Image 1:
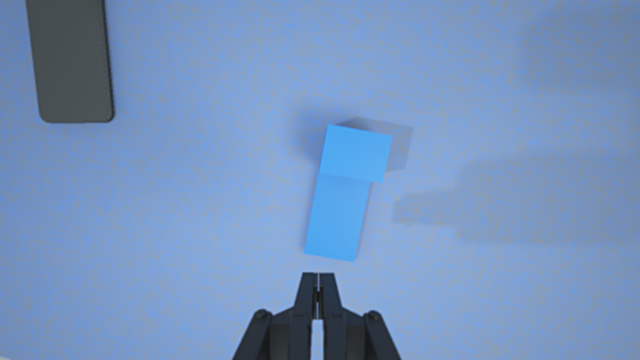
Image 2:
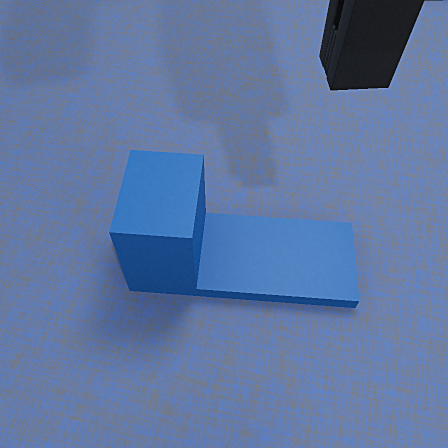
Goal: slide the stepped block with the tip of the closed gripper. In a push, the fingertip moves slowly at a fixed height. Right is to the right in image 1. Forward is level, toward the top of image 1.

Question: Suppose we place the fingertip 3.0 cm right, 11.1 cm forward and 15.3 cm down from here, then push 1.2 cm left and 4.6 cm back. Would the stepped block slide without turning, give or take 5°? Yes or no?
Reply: No
